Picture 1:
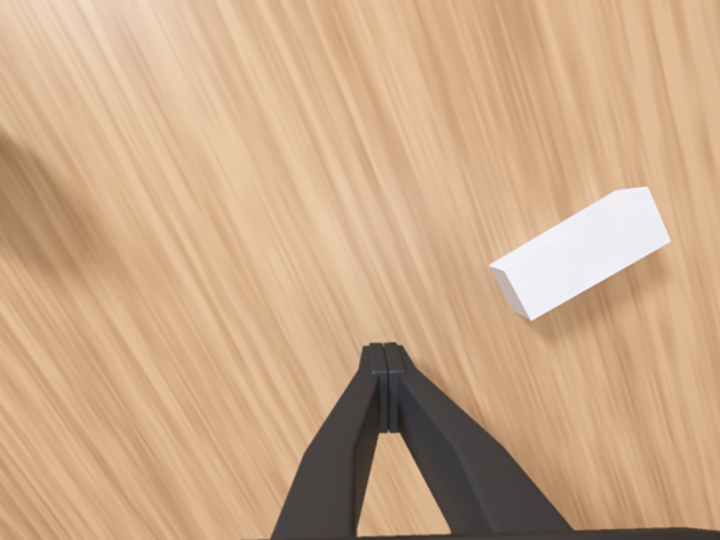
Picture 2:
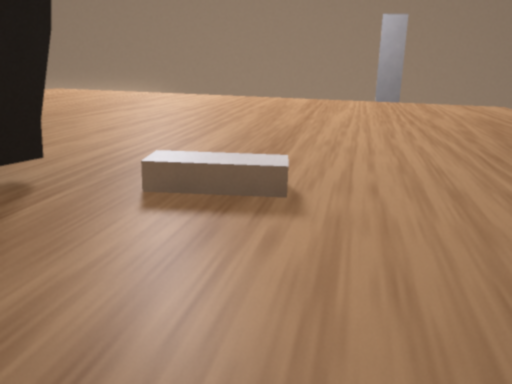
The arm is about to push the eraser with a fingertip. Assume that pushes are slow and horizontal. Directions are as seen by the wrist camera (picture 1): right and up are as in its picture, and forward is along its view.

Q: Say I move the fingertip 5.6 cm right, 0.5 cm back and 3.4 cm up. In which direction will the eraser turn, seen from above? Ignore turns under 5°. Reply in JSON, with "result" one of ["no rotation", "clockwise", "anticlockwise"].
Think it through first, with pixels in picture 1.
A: The push goes from [382, 368] to [521, 289].
In picture 1, it goes mostly right.
The center of mass is at [574, 254].
The push's line passes through the center of mass.
Pushing right, through the center of mass, slides it with almost no turn.
Answer: {"result": "no rotation"}
